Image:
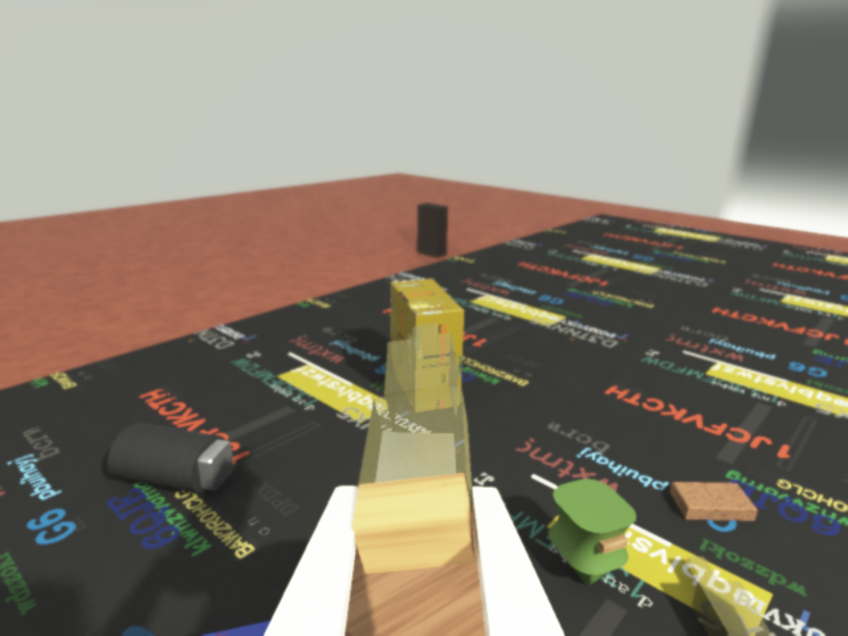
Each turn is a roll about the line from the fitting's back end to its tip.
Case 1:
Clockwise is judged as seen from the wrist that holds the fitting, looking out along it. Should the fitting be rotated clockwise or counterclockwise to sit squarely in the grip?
Clockwise
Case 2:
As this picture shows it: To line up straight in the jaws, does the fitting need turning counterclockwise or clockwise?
Clockwise
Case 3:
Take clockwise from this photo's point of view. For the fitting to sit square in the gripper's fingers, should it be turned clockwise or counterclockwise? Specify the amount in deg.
10.7° clockwise
